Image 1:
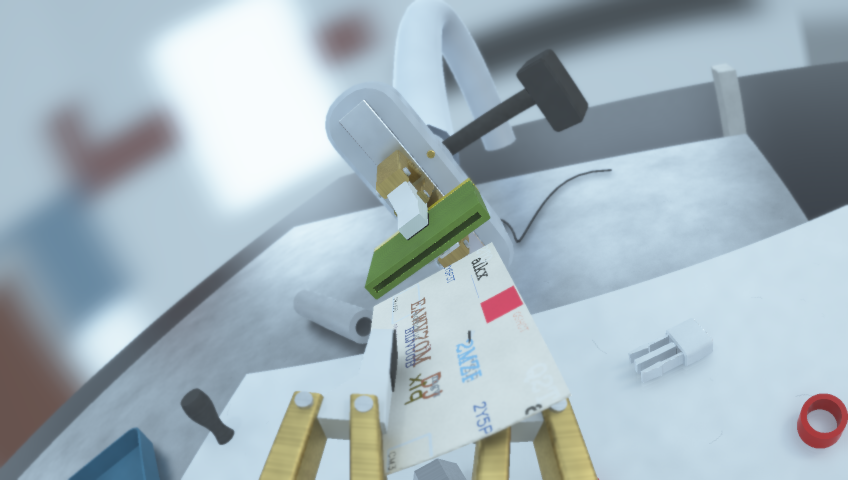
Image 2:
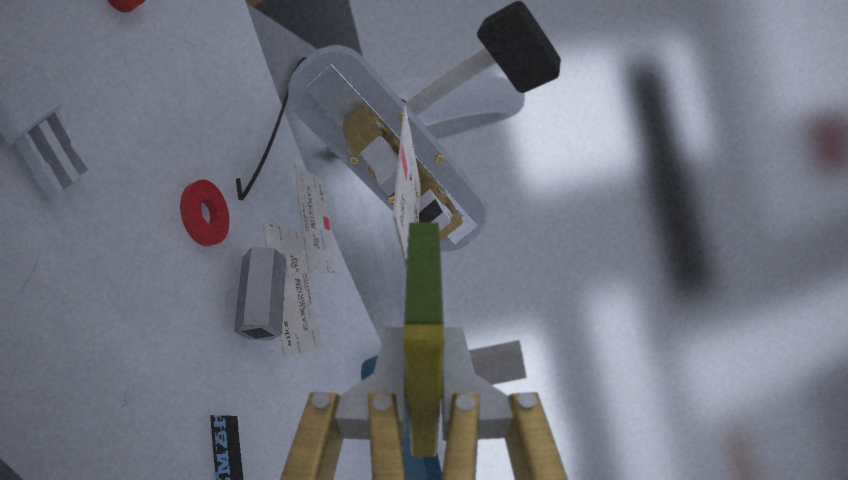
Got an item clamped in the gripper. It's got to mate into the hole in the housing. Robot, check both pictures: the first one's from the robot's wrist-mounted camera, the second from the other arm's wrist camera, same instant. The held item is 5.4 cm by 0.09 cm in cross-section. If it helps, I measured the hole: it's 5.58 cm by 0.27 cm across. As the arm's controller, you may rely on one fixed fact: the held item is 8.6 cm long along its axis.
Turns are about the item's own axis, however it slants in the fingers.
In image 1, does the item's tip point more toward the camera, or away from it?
Away

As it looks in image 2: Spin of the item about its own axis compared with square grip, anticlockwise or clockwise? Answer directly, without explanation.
Clockwise
